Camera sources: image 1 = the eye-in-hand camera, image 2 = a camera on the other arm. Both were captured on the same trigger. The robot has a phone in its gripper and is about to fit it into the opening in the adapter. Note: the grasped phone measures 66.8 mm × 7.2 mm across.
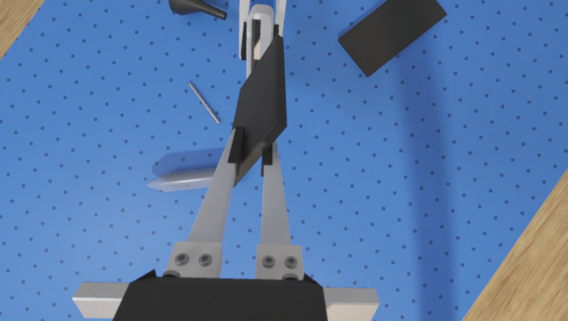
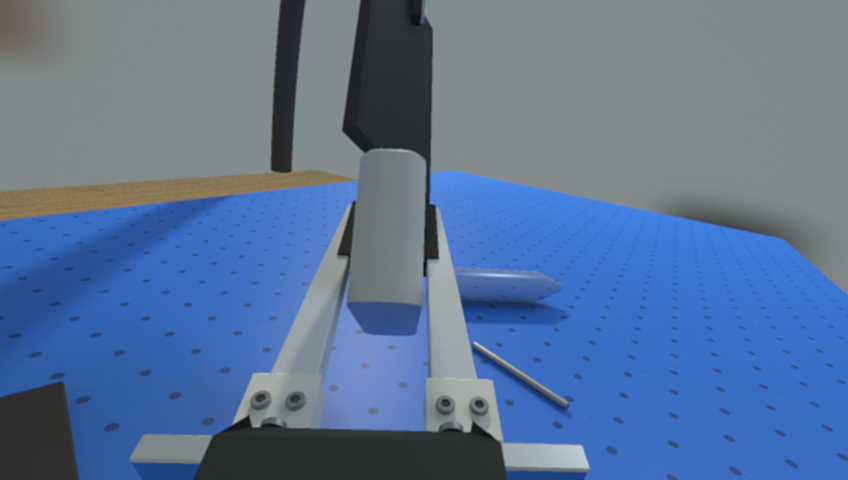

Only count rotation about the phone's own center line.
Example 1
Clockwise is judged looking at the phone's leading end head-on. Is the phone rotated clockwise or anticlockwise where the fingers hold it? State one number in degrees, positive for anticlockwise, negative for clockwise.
+30
